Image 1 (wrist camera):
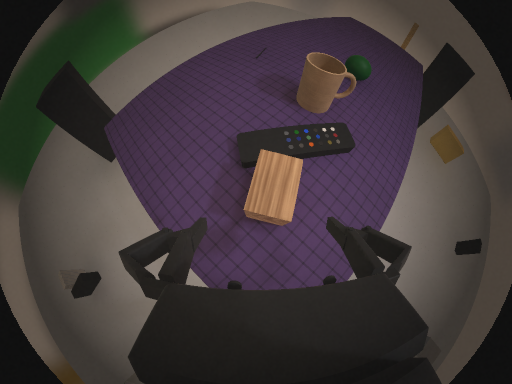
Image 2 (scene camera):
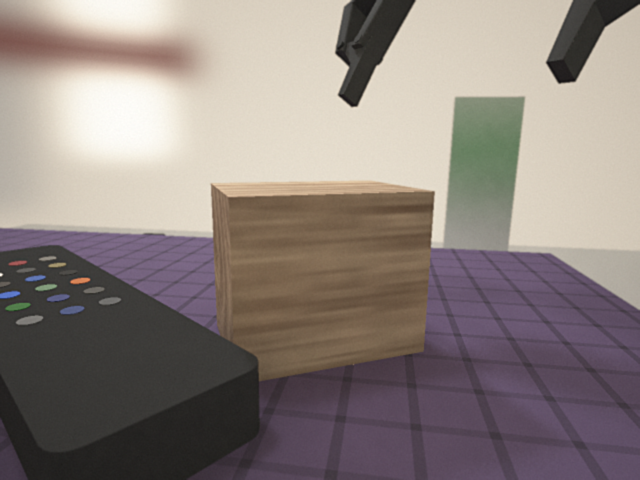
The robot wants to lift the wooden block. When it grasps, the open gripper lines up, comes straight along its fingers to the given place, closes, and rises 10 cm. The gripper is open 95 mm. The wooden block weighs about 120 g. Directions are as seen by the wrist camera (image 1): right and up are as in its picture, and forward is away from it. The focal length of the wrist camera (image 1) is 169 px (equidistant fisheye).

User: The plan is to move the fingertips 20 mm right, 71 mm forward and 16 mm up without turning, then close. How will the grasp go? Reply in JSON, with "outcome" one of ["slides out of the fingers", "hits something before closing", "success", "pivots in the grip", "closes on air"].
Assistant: {"outcome": "success"}

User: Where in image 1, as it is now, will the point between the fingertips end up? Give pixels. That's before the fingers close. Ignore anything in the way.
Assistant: (280, 199)

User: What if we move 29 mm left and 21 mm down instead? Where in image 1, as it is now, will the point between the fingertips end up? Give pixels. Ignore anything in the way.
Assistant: (231, 250)

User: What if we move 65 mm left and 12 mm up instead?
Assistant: (185, 207)

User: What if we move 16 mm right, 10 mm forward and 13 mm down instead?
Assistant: (286, 237)

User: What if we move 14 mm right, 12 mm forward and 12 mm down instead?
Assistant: (283, 235)
